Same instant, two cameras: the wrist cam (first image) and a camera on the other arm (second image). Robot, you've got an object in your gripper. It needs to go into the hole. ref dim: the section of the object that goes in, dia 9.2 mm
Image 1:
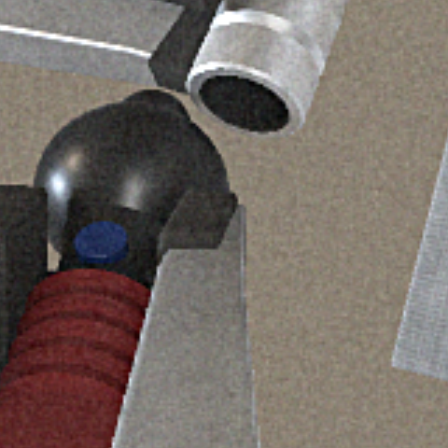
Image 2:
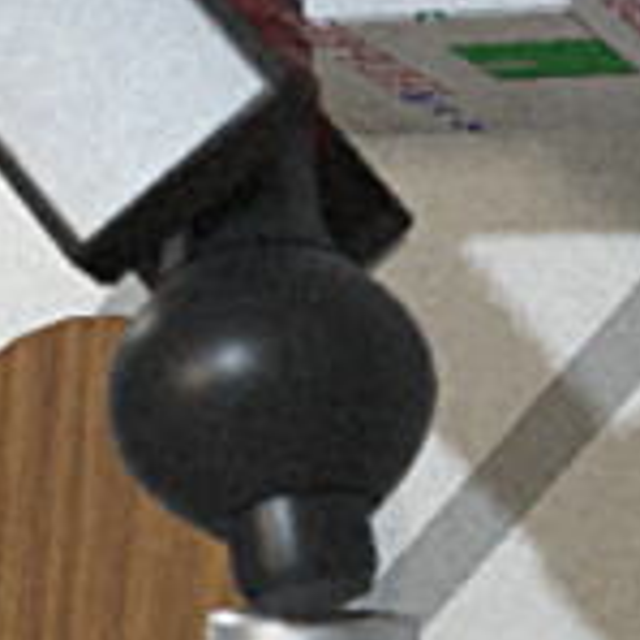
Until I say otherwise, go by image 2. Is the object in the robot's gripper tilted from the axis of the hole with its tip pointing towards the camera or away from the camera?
towards

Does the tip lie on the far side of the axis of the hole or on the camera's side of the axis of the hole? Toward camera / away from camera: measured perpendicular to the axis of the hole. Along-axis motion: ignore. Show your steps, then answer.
Image 2: tip at (312, 598), hole at (315, 613)
Image 1: tip at (155, 115), hole at (244, 104)
Let g be the gap along the axis, d the offset away from image 2's camera, and s the offset to the right in image 2
s ≈ -0.2 mm
In image 2 it looks 0.9 mm out along the axis: 1.0 g + 0.06 d = 0.9
In image 1 it looks -9.4 mm across the axis (right is positive): 0.79 d + 0.62 s = -9.4
Solving: g = 1.6 mm, d = -11.7 mm
Final answer: camera's side

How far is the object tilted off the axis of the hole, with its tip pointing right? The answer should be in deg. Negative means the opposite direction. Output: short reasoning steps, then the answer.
Tip at (312, 598)
20 mm back along its center line: (258, 310)
If it were straight, that would be at (320, 281)
The difference has a component of 63.6 px left
At about 15.77 px/mm, that's 63.6 / 15.77 = 4.0 mm
Its back end leans asin(4.0 / 20) = 12° that way, so its tip points right
Final answer: +12
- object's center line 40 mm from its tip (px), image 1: (79, 382)
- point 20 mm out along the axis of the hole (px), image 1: (184, 253)
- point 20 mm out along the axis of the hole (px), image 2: (323, 323)
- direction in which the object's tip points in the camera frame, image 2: [0.24, 0.93, -0.28]
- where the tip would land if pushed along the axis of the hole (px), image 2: (311, 623)
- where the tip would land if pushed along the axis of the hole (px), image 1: (159, 104)
